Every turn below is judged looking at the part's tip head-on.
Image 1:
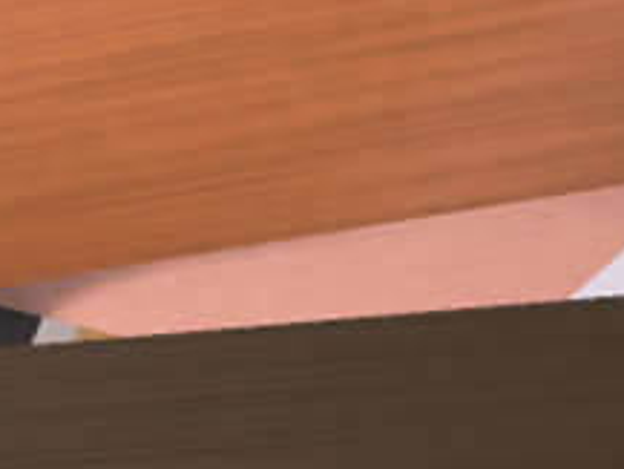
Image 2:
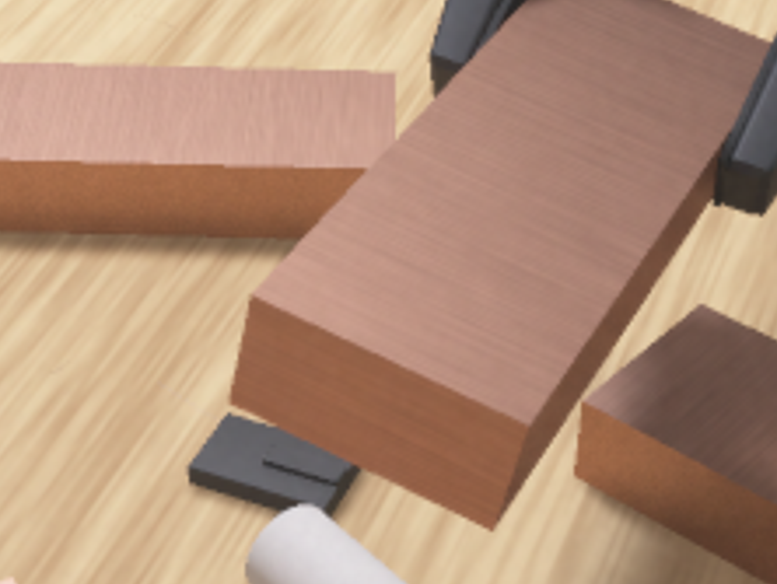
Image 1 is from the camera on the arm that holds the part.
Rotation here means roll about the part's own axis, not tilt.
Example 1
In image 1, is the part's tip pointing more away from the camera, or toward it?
away

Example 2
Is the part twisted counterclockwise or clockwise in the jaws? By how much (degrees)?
4.3° clockwise

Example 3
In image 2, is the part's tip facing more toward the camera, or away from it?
toward

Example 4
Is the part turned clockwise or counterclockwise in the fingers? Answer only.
clockwise
